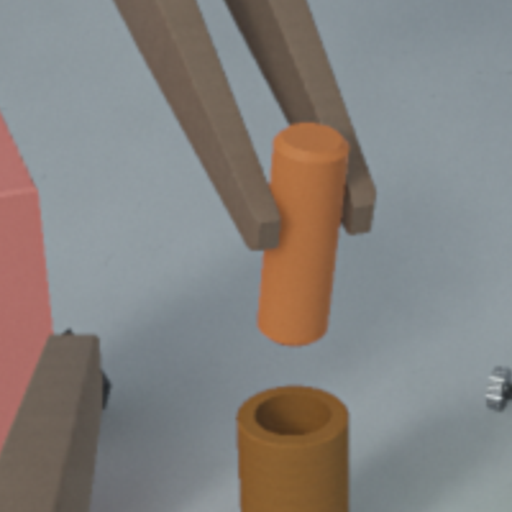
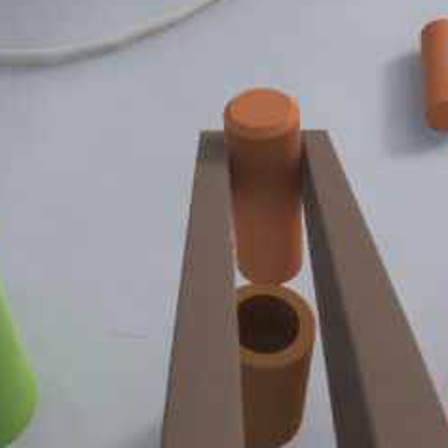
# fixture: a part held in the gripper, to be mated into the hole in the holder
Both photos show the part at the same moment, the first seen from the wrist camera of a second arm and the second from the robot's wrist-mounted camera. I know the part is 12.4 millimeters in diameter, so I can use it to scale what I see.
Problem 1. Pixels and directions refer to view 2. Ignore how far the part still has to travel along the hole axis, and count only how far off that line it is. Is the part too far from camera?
Yes
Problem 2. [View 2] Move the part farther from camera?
No
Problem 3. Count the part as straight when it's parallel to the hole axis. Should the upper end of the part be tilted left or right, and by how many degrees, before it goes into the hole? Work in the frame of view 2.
Right, 5.1 degrees
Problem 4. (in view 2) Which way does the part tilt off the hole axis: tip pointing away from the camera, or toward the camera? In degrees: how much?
5.0 degrees toward
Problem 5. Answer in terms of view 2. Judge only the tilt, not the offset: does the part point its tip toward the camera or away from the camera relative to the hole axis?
toward
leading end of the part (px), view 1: (291, 330)
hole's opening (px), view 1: (292, 414)
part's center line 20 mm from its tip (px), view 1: (302, 232)
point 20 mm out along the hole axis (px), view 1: (290, 317)
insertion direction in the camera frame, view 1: [0.02, 0.85, 0.53]
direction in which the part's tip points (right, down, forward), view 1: [-0.08, 0.81, 0.58]
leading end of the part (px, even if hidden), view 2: (269, 264)
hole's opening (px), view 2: (264, 323)
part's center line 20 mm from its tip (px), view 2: (265, 187)
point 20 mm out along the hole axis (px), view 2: (269, 263)
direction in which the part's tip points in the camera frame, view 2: [0.08, 0.74, 0.67]
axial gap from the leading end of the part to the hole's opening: 18.1 mm
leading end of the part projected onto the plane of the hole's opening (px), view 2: (265, 318)
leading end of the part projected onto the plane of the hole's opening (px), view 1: (293, 417)
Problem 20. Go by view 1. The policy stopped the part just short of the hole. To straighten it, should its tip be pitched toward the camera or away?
Its tip should be pitched toward the camera.
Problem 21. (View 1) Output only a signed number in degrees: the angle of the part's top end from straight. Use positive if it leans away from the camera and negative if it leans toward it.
-3.9
